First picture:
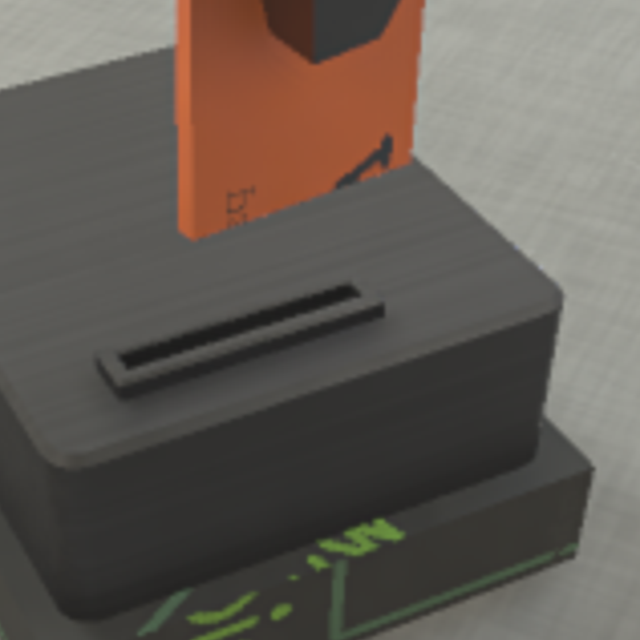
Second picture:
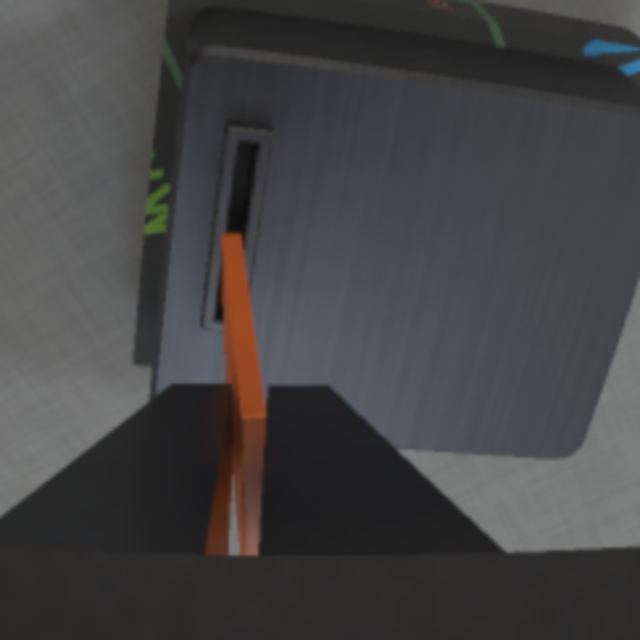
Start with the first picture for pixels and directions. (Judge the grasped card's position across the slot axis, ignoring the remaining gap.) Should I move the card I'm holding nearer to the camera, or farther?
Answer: I should move it nearer.
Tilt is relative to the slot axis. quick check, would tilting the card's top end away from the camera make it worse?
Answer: yes
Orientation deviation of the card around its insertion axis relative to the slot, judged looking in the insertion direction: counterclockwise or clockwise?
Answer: counterclockwise
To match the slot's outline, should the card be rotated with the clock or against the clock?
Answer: with
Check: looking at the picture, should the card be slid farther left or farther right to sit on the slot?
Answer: Farther left
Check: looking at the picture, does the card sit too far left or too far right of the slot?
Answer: Too far right
